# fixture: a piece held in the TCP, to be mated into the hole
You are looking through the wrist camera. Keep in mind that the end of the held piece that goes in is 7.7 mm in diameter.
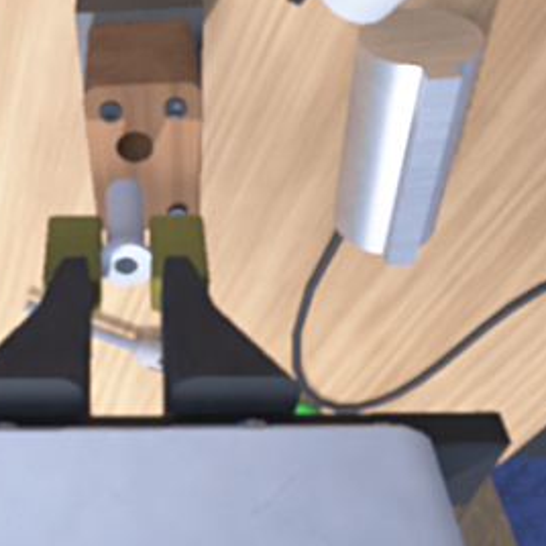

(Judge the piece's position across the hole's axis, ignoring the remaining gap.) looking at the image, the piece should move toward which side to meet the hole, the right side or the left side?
the right side
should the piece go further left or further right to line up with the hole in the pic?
further right
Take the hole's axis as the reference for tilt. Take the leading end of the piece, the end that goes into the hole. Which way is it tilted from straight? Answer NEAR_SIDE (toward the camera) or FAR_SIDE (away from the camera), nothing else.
FAR_SIDE
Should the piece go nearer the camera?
Yes
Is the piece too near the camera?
No
